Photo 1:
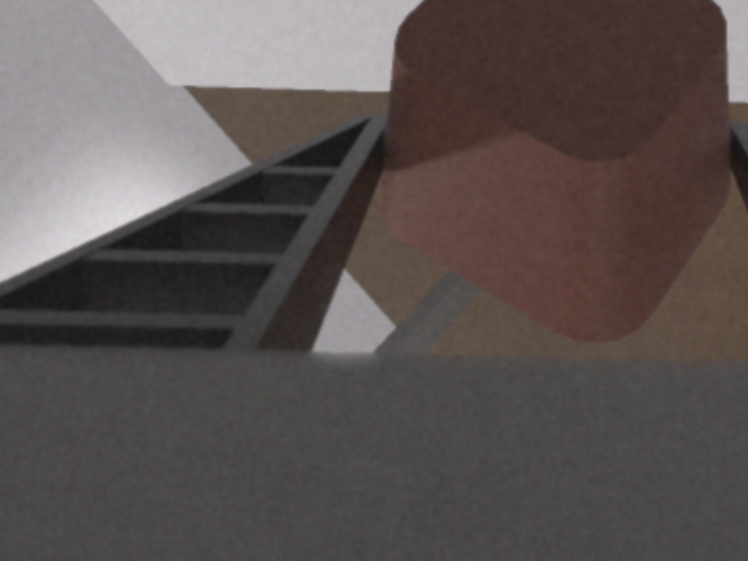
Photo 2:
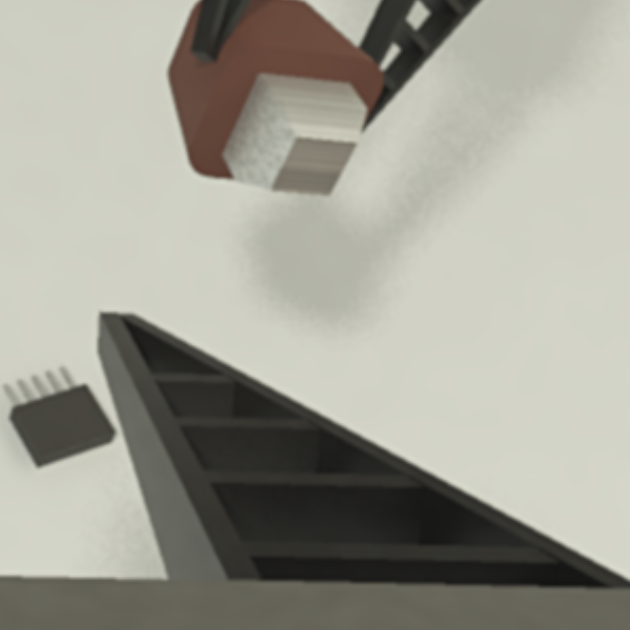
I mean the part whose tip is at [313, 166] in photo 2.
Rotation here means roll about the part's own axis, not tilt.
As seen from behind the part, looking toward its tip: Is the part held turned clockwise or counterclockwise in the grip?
Clockwise
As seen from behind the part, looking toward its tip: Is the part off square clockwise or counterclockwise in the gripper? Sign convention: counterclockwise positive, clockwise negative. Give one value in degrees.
-32
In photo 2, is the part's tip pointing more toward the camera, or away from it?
Toward
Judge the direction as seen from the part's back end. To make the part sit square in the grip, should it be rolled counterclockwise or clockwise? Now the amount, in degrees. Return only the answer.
32° counterclockwise
